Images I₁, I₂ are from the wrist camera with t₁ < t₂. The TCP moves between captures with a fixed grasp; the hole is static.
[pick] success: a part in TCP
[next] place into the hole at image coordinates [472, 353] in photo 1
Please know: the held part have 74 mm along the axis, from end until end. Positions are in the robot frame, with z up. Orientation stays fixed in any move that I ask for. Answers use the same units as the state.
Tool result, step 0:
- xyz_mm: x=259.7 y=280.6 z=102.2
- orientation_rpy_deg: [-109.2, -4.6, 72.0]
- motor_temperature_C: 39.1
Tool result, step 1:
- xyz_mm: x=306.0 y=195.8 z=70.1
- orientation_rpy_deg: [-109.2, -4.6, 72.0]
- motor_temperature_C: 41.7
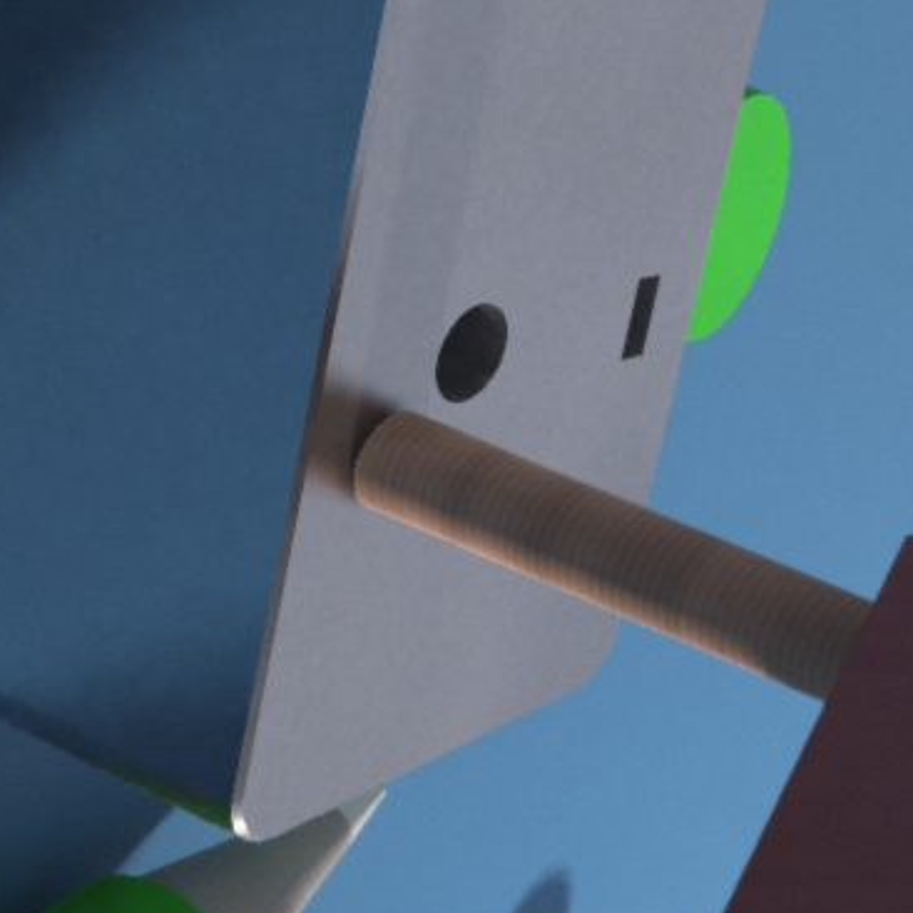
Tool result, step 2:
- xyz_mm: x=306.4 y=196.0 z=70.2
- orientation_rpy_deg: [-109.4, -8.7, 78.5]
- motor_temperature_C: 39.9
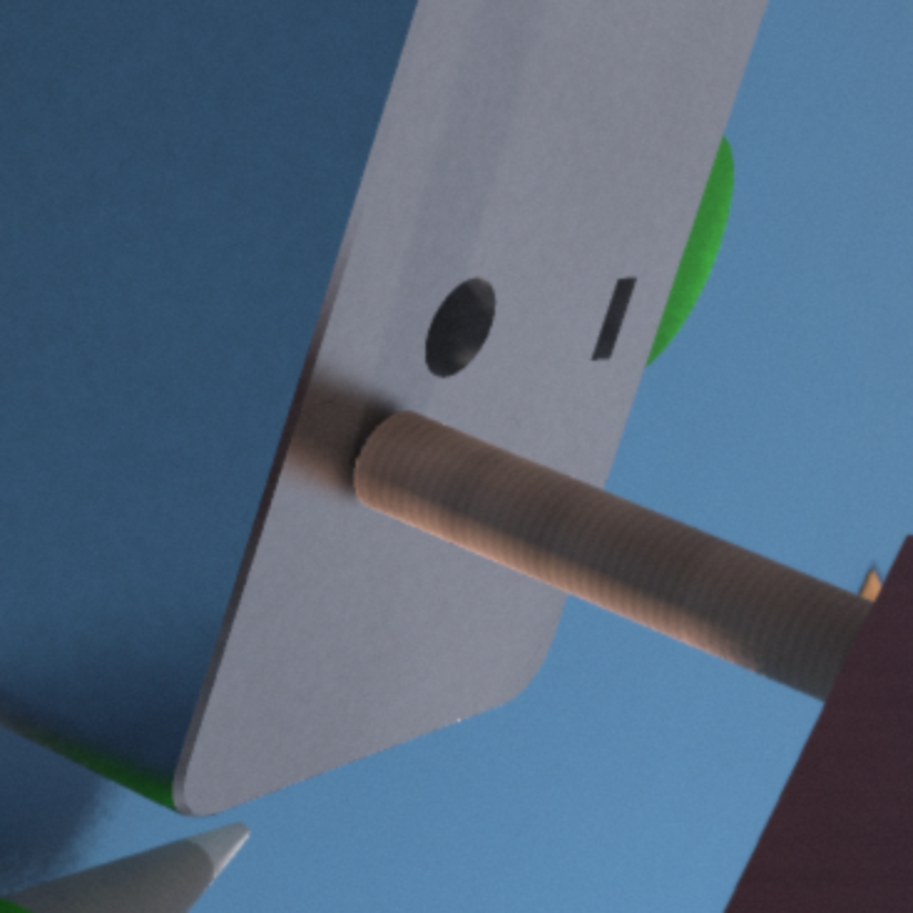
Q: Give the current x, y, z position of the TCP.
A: x=306.4 y=196.0 z=70.2
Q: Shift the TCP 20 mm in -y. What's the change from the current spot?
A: x=0.0 y=-20.0 z=0.0
